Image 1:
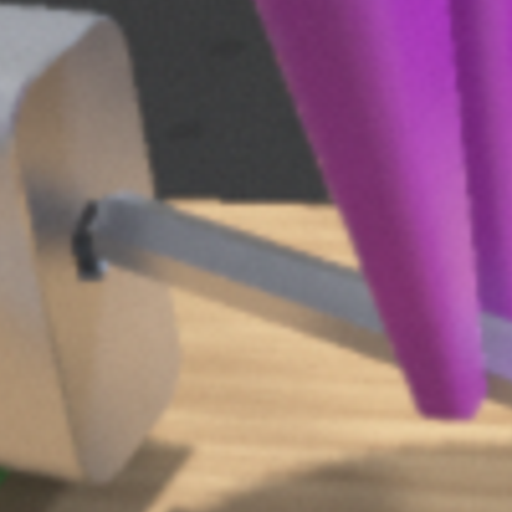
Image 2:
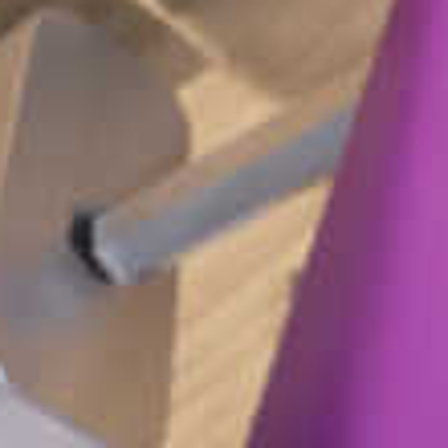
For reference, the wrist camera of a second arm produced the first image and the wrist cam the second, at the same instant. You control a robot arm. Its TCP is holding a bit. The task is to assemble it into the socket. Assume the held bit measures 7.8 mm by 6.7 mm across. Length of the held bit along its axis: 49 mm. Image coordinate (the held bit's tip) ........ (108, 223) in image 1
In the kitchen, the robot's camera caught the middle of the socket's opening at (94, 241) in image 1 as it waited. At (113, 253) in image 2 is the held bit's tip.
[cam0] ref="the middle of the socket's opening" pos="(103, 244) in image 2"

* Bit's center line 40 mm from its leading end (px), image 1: (458, 346)
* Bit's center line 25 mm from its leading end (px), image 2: (328, 130)
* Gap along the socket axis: 2 mm
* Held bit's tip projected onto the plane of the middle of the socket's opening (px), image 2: (100, 262)
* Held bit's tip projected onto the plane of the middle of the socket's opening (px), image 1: (91, 221)
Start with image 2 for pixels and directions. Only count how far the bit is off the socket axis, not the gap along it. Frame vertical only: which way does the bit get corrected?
Toward the top
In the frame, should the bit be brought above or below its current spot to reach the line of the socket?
Above
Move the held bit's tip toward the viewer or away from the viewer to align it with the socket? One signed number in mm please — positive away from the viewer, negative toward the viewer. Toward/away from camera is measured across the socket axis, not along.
2
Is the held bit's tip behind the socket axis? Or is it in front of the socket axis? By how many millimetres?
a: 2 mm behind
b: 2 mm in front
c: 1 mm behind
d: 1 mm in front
b
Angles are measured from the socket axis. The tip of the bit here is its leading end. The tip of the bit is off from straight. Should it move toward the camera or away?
away
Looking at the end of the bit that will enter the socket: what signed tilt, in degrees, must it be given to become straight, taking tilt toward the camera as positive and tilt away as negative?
-10°
